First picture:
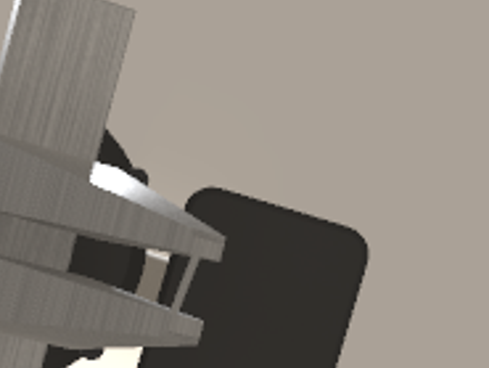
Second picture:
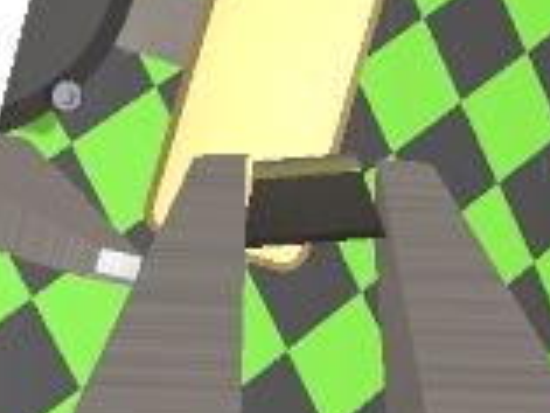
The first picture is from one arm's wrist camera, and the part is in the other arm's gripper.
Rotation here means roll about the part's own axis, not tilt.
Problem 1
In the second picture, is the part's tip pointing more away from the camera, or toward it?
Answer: away
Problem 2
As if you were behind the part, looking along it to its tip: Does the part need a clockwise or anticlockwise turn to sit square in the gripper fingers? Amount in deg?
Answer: 7 degrees clockwise
